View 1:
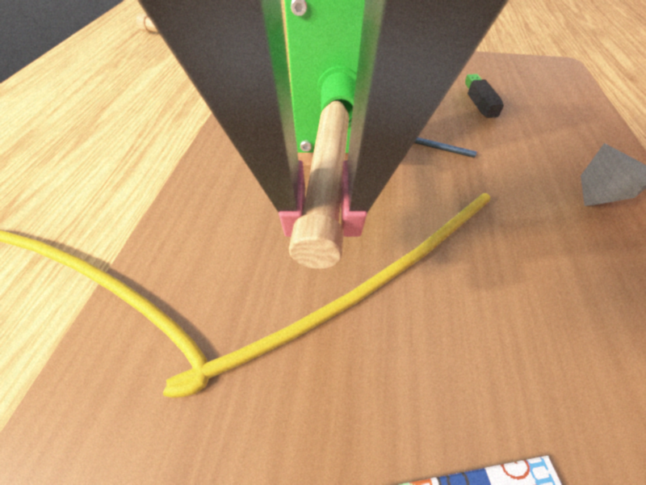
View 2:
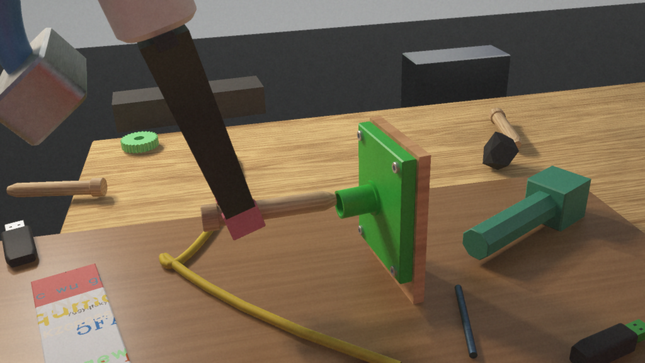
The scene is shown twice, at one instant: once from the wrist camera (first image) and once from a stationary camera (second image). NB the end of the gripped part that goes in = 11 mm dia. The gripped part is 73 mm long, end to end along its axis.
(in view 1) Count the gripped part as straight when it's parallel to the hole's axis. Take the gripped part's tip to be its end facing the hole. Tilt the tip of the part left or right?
Left
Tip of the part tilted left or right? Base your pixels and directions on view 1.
Right
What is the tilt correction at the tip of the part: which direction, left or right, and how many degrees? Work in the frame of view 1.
Left, 6°
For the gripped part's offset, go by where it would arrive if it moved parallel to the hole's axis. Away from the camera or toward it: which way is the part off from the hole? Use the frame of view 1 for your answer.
toward
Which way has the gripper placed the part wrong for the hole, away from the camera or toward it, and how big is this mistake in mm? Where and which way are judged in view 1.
Toward the camera, 3.1 mm.
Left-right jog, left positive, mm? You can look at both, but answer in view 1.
-1.6 mm
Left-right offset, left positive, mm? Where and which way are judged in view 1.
1.6 mm
